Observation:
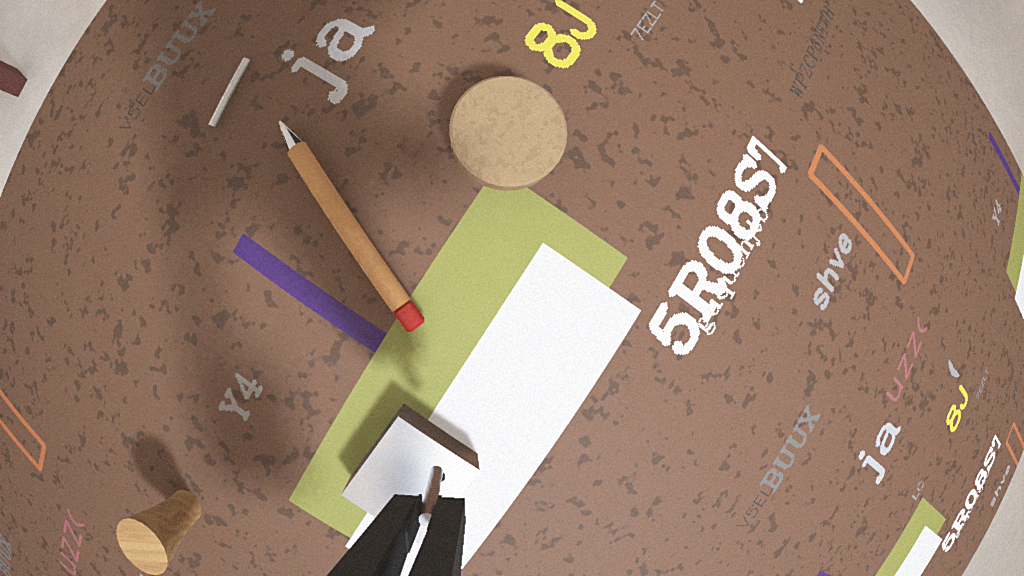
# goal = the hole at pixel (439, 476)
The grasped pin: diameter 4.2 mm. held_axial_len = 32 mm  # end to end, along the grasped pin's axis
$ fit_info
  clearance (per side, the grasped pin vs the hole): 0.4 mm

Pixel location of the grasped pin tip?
(436, 471)
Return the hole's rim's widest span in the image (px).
13
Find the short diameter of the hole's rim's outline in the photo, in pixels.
12
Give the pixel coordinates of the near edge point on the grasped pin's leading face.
(437, 465)
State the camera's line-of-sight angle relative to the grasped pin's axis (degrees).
24
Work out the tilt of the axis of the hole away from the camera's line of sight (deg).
25
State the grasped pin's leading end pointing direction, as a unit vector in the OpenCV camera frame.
[-0.07, -0.03, 1.00]
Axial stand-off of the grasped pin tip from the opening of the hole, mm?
19.6 mm
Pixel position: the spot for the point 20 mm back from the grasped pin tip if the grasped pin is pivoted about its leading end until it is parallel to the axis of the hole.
(434, 499)
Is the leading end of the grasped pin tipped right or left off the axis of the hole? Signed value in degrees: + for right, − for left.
+3
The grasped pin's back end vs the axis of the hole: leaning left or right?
Left
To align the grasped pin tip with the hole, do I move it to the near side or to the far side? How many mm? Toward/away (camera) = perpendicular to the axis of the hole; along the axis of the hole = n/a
10.7 mm to the far side
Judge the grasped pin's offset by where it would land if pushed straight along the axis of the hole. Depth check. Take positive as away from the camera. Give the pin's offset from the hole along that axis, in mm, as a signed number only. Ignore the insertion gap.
-10.7
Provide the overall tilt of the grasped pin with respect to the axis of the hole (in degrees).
3
